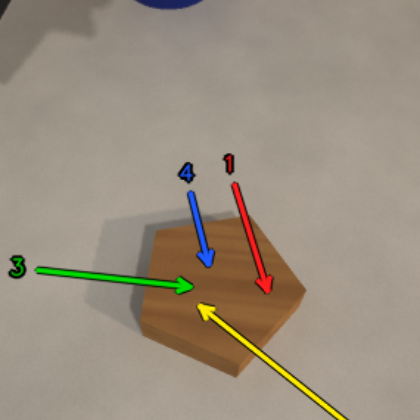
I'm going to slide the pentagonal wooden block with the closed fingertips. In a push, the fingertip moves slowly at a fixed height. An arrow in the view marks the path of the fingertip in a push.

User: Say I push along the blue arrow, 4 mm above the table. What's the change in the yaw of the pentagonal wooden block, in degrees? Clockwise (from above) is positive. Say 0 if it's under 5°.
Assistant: 0
